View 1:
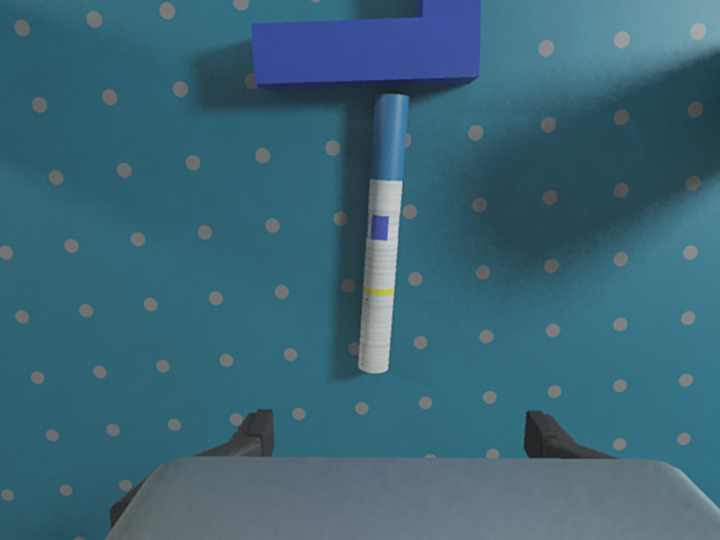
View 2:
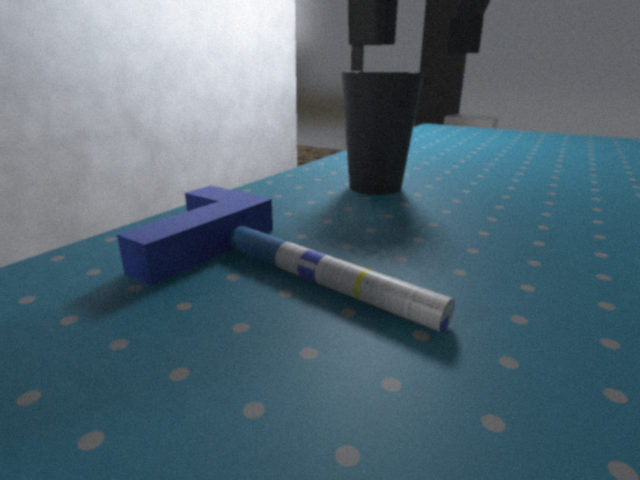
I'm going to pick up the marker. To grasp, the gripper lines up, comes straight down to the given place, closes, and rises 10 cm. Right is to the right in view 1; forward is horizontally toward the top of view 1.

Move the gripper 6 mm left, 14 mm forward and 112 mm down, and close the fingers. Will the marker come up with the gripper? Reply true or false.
true
